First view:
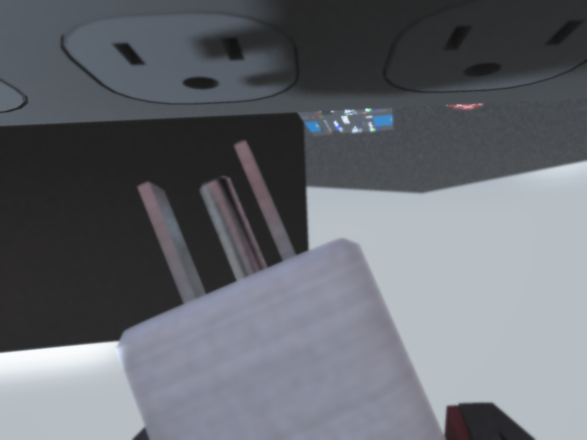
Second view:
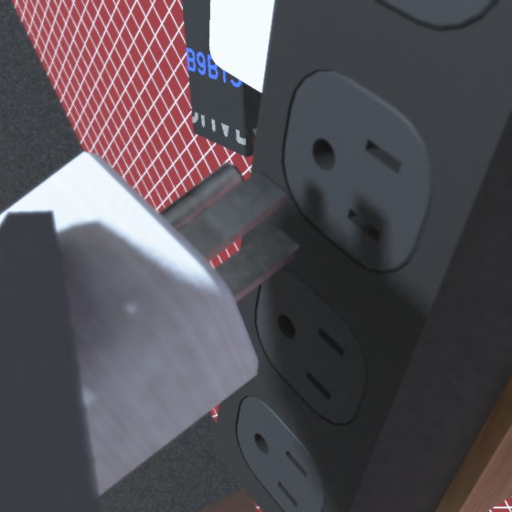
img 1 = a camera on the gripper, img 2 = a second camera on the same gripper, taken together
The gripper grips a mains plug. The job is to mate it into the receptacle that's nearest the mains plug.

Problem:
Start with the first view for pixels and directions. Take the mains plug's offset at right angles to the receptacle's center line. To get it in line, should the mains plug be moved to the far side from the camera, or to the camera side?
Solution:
To the camera side, 3.7 mm.
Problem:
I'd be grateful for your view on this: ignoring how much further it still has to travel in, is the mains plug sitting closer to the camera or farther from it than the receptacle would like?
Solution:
farther
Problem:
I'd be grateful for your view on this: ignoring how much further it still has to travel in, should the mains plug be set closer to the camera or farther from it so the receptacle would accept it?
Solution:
closer
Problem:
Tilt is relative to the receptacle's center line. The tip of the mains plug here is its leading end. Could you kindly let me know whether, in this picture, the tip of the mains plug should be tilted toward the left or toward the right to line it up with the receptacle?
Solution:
The tip should be tilted toward the right.
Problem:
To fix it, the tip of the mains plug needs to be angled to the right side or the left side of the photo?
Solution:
It needs to be angled to the right side.
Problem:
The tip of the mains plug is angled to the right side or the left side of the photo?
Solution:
It is angled to the left side.
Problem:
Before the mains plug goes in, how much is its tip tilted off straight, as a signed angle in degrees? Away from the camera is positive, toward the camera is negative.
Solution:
+6°
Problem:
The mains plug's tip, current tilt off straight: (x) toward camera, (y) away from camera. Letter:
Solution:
y
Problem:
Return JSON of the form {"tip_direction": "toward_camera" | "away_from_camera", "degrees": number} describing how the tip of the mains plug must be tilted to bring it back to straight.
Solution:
{"tip_direction": "toward_camera", "degrees": 6}
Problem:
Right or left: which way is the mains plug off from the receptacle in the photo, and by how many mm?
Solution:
Right, 1.5 mm
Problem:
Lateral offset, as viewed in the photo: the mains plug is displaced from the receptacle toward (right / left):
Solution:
Right
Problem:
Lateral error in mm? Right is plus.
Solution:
1.5 mm
